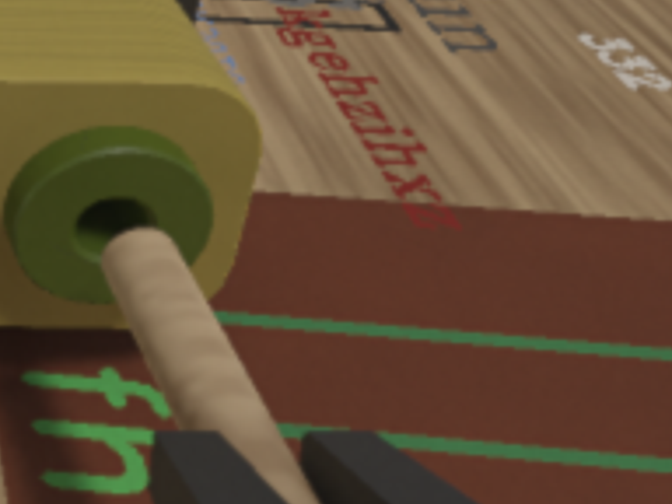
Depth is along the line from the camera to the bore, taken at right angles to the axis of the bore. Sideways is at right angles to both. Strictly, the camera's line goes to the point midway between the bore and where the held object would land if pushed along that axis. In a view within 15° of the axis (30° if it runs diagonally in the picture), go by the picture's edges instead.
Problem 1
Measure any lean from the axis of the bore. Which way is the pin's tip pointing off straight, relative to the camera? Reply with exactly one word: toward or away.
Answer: toward

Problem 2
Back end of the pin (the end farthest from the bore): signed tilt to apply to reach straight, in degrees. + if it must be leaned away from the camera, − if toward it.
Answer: -2°

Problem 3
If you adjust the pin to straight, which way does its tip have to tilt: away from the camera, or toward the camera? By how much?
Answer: Away from the camera, 2 degrees

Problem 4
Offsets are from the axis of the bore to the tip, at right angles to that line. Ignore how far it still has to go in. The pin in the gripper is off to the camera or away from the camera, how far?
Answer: To the camera, 2 mm.

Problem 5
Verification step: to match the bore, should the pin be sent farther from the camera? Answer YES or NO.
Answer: YES

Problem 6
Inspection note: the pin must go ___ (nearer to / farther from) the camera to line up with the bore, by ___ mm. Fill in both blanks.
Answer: Farther from, 2 mm

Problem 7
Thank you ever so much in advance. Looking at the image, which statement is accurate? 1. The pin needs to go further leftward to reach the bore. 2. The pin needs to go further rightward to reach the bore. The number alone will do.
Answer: 1

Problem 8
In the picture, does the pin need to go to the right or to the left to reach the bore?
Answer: It needs to go to the left.
